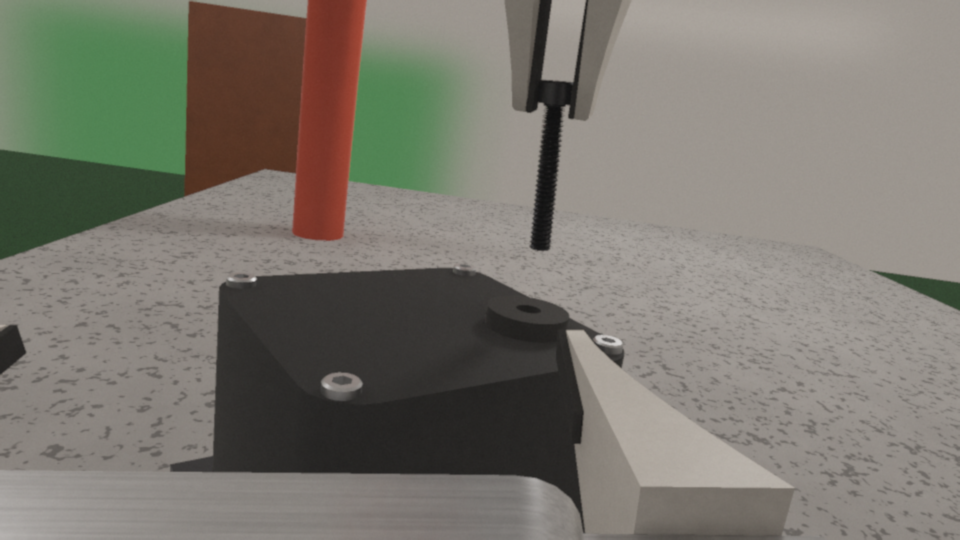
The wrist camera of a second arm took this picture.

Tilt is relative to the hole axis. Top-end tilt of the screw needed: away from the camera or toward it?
The top end needs tilting 3° away from the camera.

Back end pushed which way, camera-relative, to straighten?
Away from the camera.

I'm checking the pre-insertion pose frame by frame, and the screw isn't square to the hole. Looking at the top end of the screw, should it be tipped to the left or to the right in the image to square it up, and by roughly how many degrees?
To the right, about 3°

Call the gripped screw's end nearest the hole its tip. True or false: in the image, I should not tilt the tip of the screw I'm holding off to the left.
False

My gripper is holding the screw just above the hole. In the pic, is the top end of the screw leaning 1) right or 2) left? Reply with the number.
2

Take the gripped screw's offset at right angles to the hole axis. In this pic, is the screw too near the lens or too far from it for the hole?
Too far

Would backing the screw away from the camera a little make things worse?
Yes
